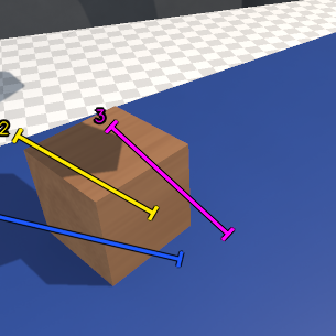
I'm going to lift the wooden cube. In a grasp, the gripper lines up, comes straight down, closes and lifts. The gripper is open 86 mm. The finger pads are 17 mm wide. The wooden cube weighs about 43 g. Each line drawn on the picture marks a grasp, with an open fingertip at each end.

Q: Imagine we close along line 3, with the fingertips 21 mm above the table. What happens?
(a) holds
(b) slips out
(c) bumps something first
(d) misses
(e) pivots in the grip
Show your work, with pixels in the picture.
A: Open fingertips: (111, 126) and (228, 234)
Way in: clear.
The fingers overlap it by 20 mm from their tips.
Width at the pads: 42 mm
Once gripped, the pads press on it head-on.
Weight: about 43 g
Center of mass: (114, 190), 19 mm horizontally from the middle of where it's gripped
The pads can hold that.
Answer: a
